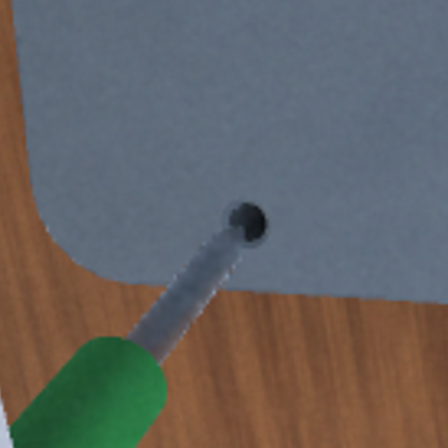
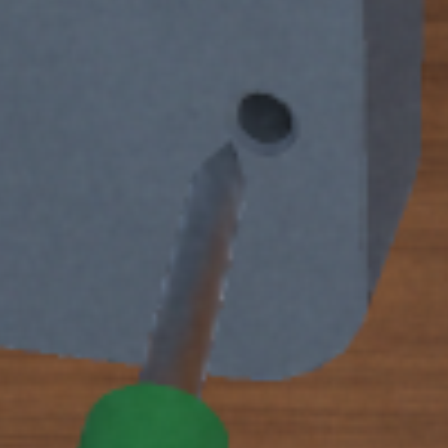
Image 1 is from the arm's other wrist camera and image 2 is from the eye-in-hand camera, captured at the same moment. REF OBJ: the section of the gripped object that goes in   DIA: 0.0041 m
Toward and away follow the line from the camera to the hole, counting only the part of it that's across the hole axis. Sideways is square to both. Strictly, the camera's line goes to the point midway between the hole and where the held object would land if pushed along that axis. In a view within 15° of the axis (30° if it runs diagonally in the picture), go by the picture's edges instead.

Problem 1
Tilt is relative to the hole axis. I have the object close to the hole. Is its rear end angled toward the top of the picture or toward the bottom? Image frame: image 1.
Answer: Bottom
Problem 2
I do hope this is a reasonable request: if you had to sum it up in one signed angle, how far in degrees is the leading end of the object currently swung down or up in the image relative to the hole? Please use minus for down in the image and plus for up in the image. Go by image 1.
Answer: +8°
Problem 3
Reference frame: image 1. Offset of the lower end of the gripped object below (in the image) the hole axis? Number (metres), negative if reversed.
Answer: -0.001
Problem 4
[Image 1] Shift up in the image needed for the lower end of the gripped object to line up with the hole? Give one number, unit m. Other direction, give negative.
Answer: -0.001
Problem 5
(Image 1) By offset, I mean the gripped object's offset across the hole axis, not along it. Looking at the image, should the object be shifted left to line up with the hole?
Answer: Yes
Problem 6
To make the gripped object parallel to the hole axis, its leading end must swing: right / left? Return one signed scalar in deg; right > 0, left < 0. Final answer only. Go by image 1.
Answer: 0
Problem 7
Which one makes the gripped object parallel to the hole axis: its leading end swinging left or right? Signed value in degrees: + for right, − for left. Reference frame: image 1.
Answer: 0
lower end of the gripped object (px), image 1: [241, 228]
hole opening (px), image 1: [245, 223]
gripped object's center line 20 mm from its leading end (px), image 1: [178, 307]
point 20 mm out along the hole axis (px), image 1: [184, 271]
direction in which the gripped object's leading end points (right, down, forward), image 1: [0.25, -0.49, 0.83]
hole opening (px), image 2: [261, 123]
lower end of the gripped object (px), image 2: [229, 143]
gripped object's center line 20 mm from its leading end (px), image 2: [191, 297]
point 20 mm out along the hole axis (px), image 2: [189, 265]
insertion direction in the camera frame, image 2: [0.14, -0.68, 0.72]
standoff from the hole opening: 0.006 m
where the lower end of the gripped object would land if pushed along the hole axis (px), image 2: [249, 106]
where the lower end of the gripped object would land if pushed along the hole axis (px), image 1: [256, 216]
